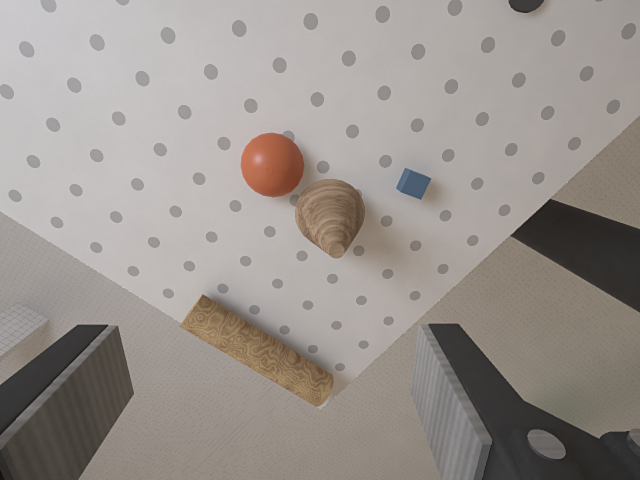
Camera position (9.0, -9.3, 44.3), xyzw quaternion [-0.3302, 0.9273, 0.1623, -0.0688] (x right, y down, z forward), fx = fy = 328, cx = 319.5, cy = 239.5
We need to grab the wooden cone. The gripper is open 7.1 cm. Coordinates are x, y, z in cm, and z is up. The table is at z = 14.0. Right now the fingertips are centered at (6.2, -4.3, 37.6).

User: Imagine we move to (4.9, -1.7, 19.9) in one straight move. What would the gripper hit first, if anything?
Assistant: The wooden cone

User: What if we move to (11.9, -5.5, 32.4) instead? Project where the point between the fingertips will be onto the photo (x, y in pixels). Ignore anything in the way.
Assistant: (177, 152)

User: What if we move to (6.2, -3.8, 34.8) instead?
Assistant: (274, 311)

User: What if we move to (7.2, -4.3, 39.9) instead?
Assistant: (214, 422)

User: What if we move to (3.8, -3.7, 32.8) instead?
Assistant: (325, 319)

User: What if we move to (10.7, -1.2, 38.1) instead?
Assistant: (31, 361)

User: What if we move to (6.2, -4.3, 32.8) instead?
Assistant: (286, 273)

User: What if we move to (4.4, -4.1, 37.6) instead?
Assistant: (322, 401)

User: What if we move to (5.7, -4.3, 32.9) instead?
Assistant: (297, 282)
